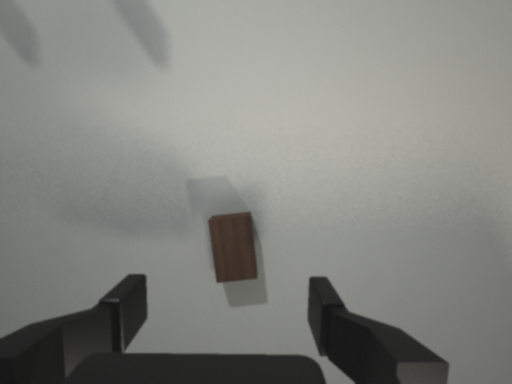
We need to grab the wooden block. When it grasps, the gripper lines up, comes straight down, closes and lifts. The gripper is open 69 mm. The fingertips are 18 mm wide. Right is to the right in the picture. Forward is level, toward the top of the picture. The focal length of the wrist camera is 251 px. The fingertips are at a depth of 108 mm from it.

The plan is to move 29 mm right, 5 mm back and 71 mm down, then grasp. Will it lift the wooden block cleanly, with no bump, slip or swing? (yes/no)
no

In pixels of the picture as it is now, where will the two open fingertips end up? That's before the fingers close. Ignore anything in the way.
(230, 250) and (326, 252)

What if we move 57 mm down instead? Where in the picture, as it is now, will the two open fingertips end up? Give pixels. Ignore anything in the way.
(184, 250) and (289, 252)

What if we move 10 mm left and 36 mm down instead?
(156, 263) and (277, 265)

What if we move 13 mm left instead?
(116, 296) and (277, 299)

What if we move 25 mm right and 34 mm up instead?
(185, 356) and (416, 358)
